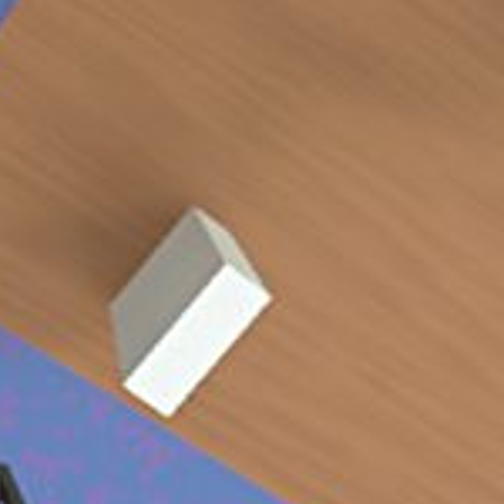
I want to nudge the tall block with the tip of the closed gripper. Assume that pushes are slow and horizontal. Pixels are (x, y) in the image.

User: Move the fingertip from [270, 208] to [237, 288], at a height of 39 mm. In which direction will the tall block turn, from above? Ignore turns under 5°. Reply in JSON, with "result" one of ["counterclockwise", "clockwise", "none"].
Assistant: {"result": "clockwise"}
